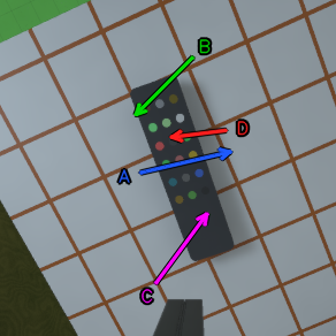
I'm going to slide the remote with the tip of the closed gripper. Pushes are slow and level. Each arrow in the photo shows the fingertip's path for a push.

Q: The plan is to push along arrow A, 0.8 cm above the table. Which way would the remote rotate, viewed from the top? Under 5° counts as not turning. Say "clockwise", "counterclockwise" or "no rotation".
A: clockwise
